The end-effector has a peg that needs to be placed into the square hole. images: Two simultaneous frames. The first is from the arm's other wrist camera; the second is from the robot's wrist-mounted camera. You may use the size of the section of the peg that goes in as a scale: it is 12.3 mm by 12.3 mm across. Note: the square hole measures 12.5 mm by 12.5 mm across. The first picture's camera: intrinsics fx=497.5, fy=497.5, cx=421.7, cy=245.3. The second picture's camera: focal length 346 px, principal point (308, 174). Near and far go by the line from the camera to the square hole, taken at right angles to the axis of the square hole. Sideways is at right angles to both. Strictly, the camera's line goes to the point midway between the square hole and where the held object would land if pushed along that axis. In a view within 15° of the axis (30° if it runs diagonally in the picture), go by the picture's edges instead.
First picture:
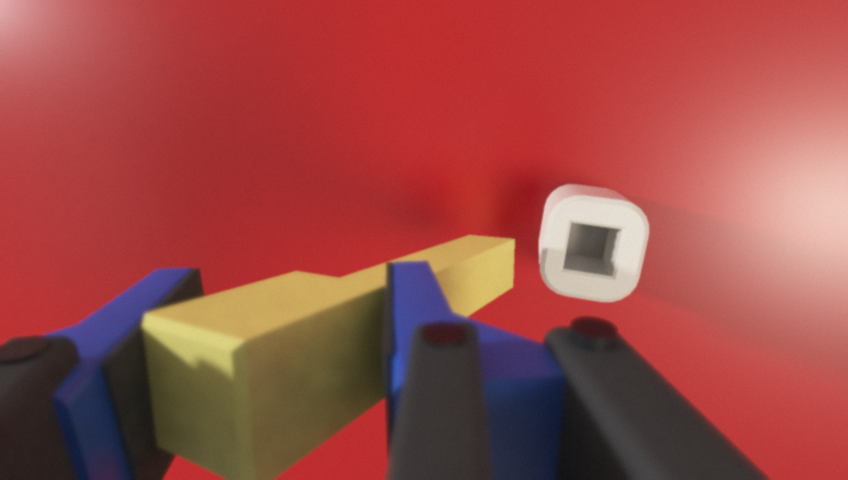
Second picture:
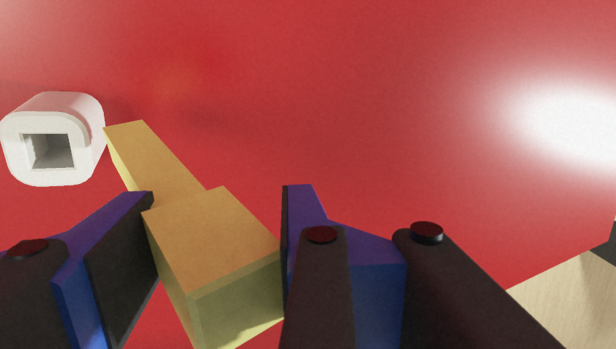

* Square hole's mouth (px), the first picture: (592, 250)
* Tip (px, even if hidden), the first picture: (492, 259)
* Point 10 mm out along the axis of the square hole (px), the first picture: (597, 259)
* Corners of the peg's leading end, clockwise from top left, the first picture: (473, 238), (512, 241), (511, 282), (473, 277)
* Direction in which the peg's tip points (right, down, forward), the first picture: [0.50, -0.16, 0.85]
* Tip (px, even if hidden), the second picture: (126, 139)
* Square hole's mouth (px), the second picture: (48, 152)
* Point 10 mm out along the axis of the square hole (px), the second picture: (38, 164)
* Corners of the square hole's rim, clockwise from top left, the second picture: (21, 134), (67, 134), (74, 168), (30, 169)
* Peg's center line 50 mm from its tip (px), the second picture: (174, 207)
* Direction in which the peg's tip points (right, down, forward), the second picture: [-0.60, -0.40, 0.70]
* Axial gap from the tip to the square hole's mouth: 4 mm
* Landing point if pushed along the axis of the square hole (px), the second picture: (128, 135)
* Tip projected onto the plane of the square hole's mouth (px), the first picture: (493, 256)
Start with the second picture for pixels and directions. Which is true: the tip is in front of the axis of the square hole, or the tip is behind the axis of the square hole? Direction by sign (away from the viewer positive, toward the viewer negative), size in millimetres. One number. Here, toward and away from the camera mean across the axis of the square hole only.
-18
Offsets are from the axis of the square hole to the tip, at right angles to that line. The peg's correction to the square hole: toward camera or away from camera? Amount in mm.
Away from camera, 18 mm.
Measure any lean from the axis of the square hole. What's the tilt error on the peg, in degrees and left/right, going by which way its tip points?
15° left
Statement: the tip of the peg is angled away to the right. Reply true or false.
false
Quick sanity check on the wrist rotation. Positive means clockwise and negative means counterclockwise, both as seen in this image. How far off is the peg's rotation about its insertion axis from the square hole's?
-7°
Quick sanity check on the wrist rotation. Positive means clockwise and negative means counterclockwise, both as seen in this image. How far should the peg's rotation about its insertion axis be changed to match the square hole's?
7°
